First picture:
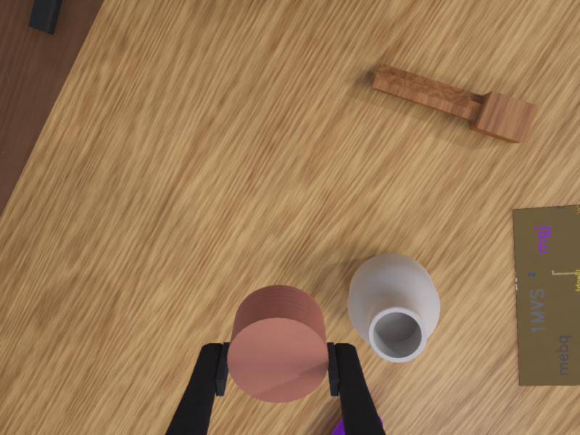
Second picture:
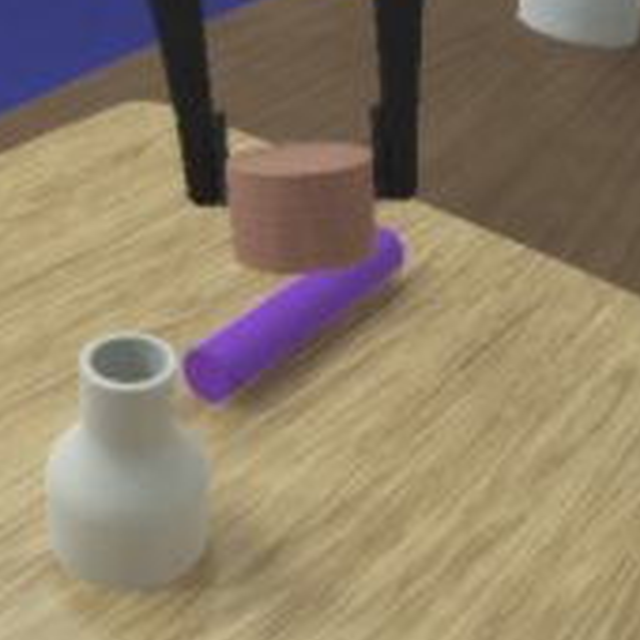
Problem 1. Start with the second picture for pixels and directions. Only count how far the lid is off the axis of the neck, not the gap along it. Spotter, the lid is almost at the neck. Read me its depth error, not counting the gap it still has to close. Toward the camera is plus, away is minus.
+22.2 mm

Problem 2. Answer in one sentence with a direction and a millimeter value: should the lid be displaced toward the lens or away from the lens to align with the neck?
It should be displaced 22.2 mm away from the lens.

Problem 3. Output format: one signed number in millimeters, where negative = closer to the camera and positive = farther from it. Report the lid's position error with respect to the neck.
-22.2

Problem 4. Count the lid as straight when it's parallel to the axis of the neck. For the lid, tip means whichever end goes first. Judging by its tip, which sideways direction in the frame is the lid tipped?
Right

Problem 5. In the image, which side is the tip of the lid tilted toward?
Right

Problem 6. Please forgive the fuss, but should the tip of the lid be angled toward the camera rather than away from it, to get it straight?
No

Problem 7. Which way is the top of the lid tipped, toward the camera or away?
away

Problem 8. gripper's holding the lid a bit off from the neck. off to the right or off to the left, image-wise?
to the right

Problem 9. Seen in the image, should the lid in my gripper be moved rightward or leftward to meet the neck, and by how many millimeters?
Leftward, 35.2 mm
